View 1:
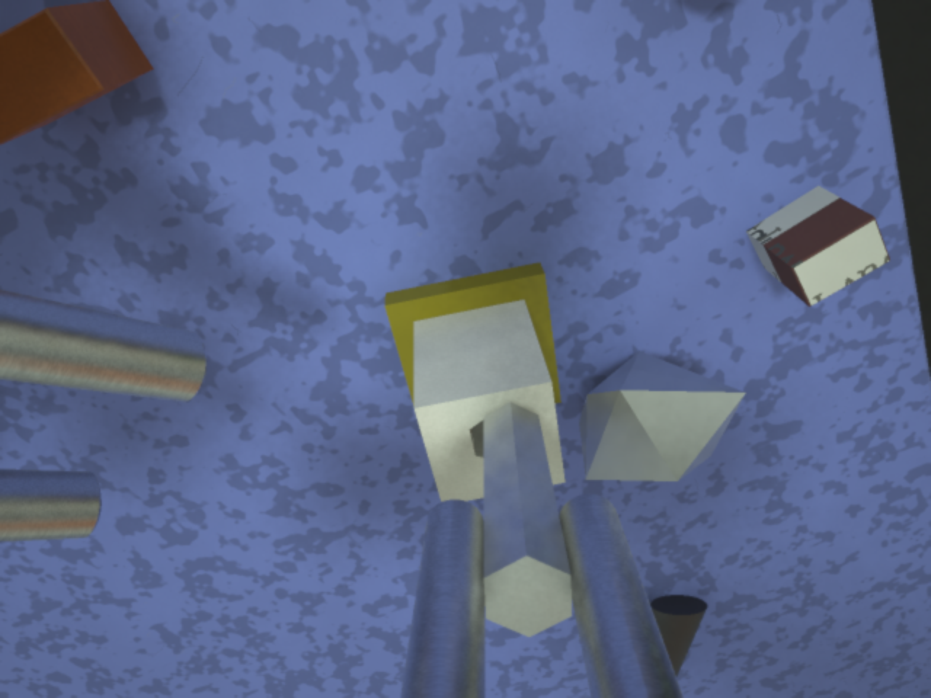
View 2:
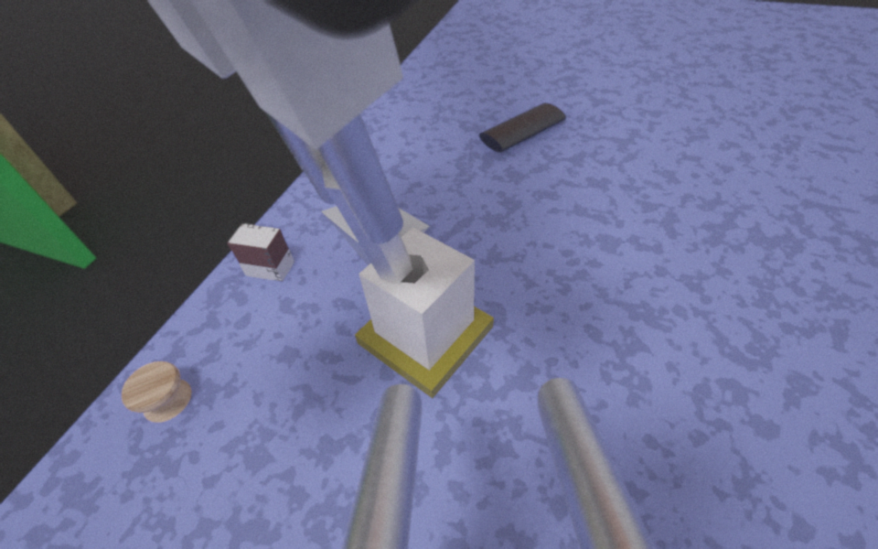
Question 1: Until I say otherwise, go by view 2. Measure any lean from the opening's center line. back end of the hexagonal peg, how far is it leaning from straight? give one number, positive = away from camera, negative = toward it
-12°
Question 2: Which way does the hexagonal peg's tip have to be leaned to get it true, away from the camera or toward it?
Toward
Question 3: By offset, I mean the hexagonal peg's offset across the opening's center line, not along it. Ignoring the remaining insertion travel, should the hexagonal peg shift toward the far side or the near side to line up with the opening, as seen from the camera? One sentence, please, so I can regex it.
It should shift toward the far side.
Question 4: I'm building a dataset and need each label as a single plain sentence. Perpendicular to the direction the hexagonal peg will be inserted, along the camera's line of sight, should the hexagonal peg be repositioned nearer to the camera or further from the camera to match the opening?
It should be repositioned further from the camera.
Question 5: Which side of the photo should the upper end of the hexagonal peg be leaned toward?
The right.
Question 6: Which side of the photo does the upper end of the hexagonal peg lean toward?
The left.
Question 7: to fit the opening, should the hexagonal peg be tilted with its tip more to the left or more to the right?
left
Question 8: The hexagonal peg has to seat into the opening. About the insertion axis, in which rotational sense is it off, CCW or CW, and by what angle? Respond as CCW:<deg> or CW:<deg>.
CW:7
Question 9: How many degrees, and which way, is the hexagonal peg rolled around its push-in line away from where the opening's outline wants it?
7° clockwise.
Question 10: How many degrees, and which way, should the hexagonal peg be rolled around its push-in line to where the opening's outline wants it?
7° counterclockwise.
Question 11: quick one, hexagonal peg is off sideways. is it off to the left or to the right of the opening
to the left
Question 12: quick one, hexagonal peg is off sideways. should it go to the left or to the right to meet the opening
to the right
